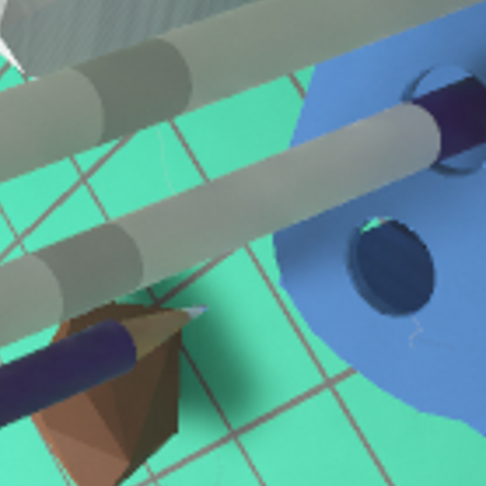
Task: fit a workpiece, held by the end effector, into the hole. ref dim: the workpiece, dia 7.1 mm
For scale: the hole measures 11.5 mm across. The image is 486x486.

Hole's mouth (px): [389, 267]
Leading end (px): [205, 306]
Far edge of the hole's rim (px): [353, 283]
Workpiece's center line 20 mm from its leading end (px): [87, 358]
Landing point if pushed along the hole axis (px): [212, 303]
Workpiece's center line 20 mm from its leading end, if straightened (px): [87, 358]
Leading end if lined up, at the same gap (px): [381, 271]
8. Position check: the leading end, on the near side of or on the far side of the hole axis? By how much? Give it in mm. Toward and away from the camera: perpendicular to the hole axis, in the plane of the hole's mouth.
29.0 mm to the far side
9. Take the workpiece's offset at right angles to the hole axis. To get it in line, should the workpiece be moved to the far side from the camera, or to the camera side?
To the camera side, 29.0 mm.
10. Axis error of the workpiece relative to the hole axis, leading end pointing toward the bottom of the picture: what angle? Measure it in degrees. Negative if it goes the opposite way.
0.0
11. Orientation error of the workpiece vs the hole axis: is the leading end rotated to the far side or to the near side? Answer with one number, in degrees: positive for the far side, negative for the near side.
0.0
